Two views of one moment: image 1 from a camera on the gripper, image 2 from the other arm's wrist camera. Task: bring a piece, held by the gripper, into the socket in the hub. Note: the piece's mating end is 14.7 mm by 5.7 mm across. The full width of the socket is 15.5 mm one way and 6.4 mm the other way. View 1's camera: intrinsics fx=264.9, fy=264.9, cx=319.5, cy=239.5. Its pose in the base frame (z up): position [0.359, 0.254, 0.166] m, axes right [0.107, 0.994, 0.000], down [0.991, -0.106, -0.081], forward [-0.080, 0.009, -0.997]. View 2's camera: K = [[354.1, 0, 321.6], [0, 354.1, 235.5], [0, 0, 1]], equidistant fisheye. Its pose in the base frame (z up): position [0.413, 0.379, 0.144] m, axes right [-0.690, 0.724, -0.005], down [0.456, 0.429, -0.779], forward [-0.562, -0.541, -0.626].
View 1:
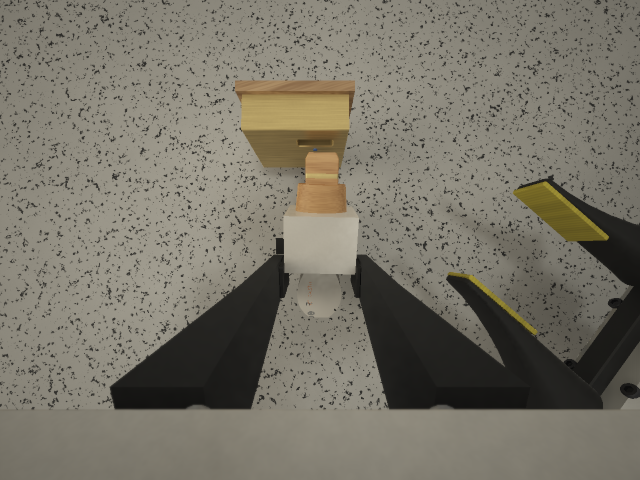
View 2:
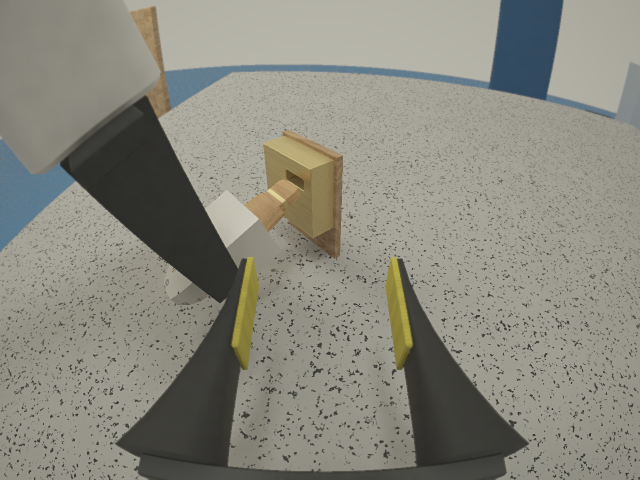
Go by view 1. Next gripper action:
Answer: Tilt the piece's rear end 22° to the near side, pivoting on its tip. Shift the piece 3.4 mm left and 0.9 mm to the near side. Then push it straight in.

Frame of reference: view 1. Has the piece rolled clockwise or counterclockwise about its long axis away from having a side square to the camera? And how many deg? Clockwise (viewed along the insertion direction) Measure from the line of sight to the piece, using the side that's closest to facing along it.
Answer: 0°

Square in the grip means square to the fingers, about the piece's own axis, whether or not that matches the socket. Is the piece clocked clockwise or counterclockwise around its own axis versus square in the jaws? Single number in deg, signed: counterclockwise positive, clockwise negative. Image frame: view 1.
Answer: 0

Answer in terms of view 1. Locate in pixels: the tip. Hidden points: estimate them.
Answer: (322,152)

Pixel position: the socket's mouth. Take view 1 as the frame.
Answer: (314,143)

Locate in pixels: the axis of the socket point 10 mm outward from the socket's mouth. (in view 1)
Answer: (314,165)

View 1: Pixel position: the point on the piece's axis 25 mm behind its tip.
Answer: (321,208)

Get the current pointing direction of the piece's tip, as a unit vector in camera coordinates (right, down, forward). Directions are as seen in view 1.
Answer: [0.02, -0.95, -0.30]

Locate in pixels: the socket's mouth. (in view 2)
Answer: (294,180)

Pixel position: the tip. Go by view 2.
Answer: (292,186)

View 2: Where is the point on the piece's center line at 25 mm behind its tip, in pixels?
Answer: (255,218)

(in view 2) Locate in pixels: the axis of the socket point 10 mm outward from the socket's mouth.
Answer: (278,186)

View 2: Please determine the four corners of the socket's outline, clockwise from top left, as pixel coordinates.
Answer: (285,169), (303,180), (303,191), (286,179)

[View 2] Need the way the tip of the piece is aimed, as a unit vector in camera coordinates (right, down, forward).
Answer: [0.72, -0.66, 0.21]

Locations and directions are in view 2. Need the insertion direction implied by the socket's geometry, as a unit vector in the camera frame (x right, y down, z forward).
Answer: [0.76, -0.41, 0.50]

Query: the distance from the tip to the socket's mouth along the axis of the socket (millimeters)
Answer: 3.8

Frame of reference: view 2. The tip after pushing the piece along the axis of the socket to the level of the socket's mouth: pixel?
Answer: (298,183)

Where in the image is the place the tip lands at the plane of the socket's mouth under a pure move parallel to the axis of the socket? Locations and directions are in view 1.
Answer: (322,144)

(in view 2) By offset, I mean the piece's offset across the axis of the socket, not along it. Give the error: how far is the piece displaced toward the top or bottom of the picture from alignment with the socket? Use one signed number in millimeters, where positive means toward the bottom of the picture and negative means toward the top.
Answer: +2.7 mm

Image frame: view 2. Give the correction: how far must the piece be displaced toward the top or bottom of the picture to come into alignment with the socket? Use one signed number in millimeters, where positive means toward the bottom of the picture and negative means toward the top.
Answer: -2.7 mm

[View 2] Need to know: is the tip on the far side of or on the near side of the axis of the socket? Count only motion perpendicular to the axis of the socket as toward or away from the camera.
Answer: near side
